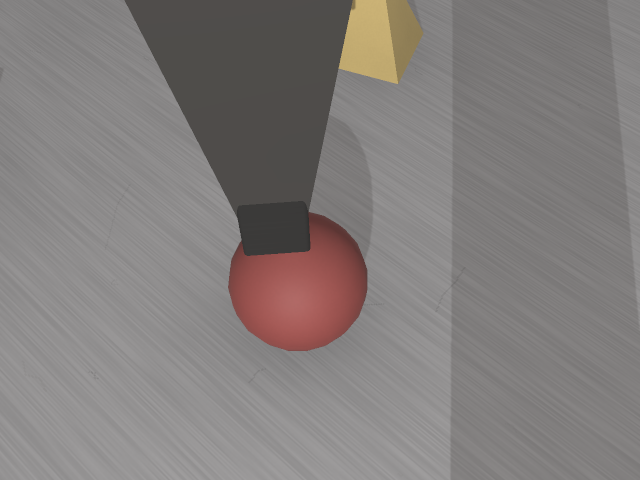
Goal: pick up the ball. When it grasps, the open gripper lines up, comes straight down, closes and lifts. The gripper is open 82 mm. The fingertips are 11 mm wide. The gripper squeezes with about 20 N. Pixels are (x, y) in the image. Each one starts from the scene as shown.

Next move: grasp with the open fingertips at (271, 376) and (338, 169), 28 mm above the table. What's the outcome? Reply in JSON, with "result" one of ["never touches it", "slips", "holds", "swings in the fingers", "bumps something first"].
{"result": "holds"}

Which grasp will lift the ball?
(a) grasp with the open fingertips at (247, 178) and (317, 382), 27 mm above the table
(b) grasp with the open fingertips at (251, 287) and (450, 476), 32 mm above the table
(a)

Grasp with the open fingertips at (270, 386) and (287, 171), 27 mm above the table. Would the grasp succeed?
Yes

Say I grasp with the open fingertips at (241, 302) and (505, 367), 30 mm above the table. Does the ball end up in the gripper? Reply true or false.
false

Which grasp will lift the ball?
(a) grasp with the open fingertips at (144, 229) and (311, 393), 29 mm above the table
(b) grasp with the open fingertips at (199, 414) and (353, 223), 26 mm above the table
(b)
